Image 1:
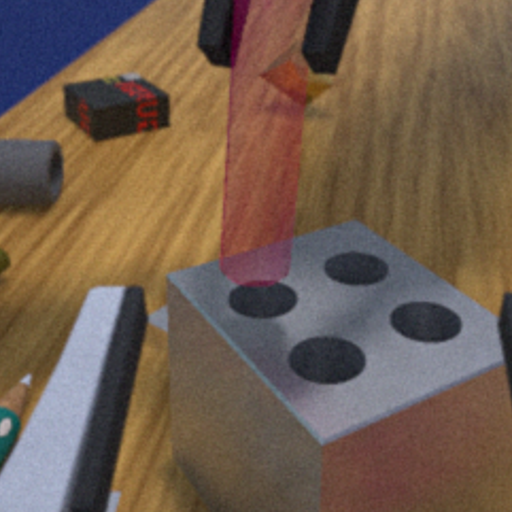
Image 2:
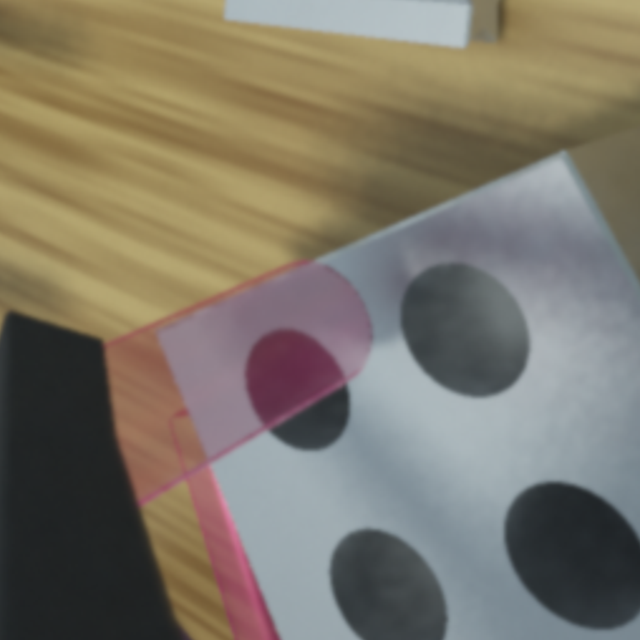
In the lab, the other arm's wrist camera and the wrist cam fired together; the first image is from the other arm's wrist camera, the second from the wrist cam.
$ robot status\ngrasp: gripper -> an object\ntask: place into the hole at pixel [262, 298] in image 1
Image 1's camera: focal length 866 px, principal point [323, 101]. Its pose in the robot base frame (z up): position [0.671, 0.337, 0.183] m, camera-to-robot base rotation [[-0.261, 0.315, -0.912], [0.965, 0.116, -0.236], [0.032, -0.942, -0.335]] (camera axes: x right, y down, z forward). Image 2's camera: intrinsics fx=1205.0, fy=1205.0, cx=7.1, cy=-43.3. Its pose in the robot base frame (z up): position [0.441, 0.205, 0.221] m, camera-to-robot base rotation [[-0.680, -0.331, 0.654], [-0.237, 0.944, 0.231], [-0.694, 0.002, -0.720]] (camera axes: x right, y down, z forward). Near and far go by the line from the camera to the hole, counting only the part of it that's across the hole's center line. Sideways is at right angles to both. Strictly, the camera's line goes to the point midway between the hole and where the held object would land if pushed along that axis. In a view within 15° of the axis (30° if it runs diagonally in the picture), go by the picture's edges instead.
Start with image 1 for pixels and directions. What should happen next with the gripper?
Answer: Swing the object's rear end 3.4 degrees to the left, pivoting on its tip. Shift the object 2.1 mm to the right and 12.6 mm further from the camera. Then push it straight in.

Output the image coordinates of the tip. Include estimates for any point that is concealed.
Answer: [254, 269]

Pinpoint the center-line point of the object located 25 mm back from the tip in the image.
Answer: [261, 173]

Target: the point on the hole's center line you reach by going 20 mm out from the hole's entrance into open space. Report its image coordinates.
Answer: [263, 228]

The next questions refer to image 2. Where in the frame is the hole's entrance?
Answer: [462, 329]

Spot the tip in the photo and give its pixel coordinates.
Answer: [319, 320]

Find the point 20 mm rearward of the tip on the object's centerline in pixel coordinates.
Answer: [232, 364]

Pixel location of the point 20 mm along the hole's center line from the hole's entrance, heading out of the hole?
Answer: [394, 366]

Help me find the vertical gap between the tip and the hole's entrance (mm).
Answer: 16.0

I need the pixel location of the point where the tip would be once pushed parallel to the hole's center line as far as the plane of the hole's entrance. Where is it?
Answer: [376, 295]

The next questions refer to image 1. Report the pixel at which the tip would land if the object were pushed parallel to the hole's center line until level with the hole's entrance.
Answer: [254, 327]

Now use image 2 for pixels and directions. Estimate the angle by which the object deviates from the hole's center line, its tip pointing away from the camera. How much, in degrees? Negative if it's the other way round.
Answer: -3.0

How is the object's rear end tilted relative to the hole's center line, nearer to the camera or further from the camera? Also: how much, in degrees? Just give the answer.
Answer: 3.0 degrees further
